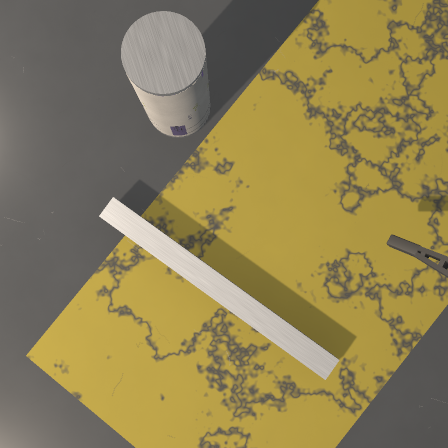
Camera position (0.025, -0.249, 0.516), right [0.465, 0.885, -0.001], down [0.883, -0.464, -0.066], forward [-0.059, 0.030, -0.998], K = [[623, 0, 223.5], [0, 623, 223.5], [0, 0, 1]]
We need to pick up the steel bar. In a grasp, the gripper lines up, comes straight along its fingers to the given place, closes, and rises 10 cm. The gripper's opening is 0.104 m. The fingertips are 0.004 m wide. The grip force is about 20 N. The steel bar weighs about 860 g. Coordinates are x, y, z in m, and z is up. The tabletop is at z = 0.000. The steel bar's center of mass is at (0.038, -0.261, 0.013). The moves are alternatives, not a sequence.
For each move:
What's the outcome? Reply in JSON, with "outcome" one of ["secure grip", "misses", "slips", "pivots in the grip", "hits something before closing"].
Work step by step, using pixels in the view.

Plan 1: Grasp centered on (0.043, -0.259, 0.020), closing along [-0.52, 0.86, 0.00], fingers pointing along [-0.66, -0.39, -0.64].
Open fingertips: (190, 349) and (258, 236)
Their height above the table: 0.020 m
Way in: clear.
The fingers overlap it by 0.013 m from their tips.
Width at the pads: 0.019 m
Once gripped, the pads press on it about 5° from head-on.
Weight: about 860 g
Center of mass: (218, 287)
The pads can hold that.
Answer: {"outcome": "secure grip"}

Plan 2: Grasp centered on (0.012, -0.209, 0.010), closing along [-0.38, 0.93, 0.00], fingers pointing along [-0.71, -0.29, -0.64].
Open fingertips: (219, 277) and (301, 179)
Their height above the table: 0.010 m
Way in: a finger hits the steel bar at (243, 300).
Answer: {"outcome": "hits something before closing"}

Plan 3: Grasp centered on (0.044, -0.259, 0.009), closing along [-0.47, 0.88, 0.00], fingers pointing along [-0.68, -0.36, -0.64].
Open fingertips: (188, 345) and (260, 238)
Their height above the table: 0.009 m
Way in: clear.
The fingers overlap it by 0.031 m from their tips.
Width at the pads: 0.018 m
Once gripped, the pads press on it head-on.
Weight: about 860 g
Center of mass: (218, 287)
The pads can hold that.
Answer: {"outcome": "secure grip"}
